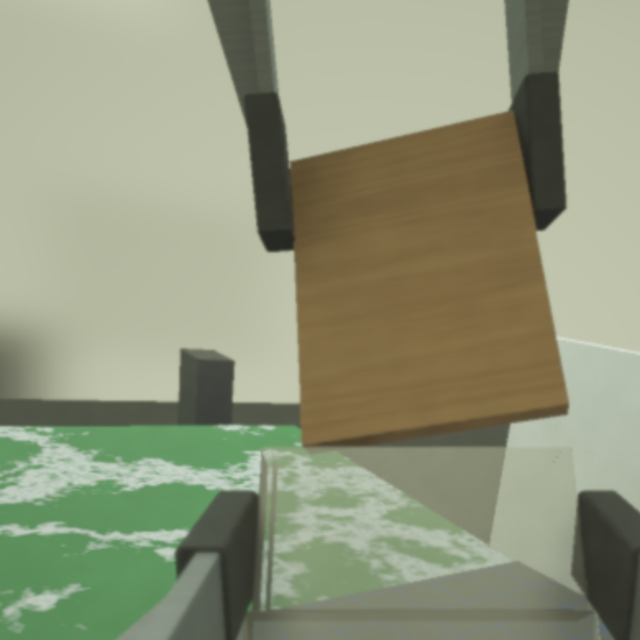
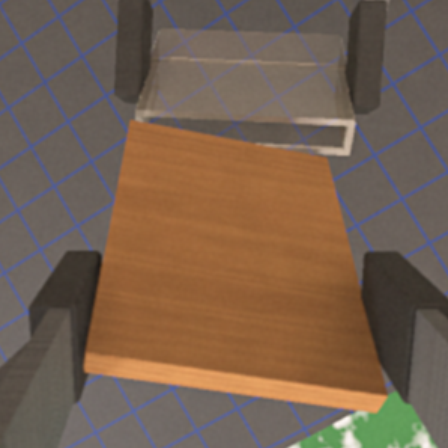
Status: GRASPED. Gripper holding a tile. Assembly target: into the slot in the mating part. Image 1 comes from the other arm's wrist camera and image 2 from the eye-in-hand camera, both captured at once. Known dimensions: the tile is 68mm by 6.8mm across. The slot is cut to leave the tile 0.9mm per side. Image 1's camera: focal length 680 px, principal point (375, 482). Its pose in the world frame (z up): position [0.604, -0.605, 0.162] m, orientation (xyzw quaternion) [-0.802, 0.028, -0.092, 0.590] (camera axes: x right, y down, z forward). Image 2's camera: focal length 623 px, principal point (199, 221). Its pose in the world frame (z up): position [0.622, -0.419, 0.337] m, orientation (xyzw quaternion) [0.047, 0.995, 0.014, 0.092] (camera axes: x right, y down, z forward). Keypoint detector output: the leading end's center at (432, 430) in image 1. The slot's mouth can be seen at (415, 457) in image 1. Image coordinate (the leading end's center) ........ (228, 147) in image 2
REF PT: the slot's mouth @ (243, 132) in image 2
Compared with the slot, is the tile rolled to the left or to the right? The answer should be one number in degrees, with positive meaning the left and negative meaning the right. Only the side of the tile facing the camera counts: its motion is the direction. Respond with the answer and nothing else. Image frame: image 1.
11.9

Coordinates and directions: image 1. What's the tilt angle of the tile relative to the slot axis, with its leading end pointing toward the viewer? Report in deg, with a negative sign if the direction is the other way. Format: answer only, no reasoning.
0.3

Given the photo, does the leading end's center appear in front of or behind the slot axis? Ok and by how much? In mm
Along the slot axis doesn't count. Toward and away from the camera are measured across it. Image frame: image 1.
behind, 1.4 mm

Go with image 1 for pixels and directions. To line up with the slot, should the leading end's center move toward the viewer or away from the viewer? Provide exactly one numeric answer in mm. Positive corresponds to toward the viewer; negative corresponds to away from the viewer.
1.4

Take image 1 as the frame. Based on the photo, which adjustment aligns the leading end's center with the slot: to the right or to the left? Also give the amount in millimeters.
left, 4.6 mm

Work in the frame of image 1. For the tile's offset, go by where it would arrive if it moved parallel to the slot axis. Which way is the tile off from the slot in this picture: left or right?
right

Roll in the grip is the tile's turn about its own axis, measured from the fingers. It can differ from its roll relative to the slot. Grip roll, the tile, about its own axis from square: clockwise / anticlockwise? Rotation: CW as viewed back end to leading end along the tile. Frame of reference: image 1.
clockwise

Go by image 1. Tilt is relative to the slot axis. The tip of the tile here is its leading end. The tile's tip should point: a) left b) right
a

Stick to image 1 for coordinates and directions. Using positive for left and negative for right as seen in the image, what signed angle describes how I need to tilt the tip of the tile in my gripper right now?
4.3°
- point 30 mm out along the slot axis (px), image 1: (413, 352)
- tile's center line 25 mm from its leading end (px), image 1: (423, 346)
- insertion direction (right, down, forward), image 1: [0.00, 0.94, -0.34]
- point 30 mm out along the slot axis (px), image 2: (239, 183)
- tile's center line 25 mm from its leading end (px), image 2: (229, 191)
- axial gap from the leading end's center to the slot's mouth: 7.9 mm
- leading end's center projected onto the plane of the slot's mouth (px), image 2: (229, 134)
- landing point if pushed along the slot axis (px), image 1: (433, 459)

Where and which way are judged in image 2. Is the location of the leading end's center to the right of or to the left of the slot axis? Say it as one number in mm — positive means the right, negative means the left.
-4.7

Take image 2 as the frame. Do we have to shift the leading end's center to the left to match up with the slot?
no
